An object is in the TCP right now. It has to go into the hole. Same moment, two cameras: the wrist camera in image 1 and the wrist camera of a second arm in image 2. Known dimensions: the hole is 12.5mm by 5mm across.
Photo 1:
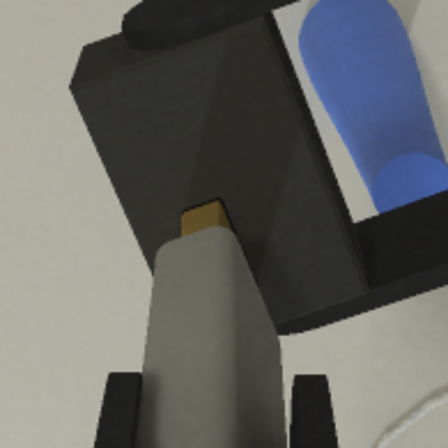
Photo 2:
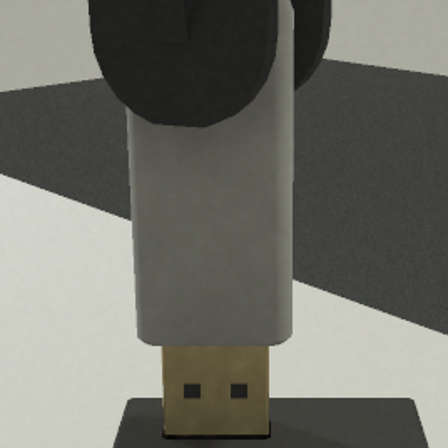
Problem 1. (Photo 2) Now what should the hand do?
It's lined up and straight, so guide it straight in.
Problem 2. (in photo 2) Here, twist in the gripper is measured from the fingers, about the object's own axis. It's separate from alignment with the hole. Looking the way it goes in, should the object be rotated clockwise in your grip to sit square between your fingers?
Yes
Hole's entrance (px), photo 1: (220, 250)
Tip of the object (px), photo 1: (219, 250)
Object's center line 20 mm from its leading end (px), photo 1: (218, 338)
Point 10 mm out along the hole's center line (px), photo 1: (219, 291)
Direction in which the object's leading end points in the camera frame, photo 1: [-0.01, -0.33, 0.95]
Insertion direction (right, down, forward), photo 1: [-0.01, -0.32, 0.95]
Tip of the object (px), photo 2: (217, 427)
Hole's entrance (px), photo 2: (217, 428)
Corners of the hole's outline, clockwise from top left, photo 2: (165, 418), (270, 418), (270, 439), (161, 439)
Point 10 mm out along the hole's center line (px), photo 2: (215, 349)
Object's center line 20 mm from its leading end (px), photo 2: (214, 264)
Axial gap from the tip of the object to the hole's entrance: 0 mm
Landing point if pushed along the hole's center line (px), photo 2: (217, 428)
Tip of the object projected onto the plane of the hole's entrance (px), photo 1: (219, 249)
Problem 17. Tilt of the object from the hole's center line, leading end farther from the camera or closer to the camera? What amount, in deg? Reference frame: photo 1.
0 degrees
